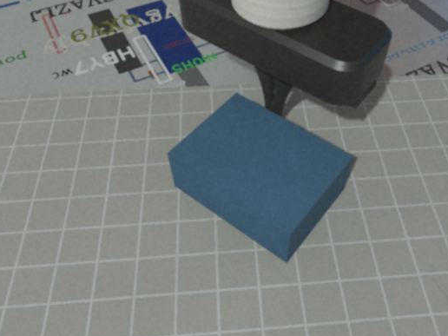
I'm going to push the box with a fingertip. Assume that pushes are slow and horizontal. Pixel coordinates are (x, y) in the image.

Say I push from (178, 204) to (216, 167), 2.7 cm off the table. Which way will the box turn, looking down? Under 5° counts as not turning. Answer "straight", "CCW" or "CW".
CW
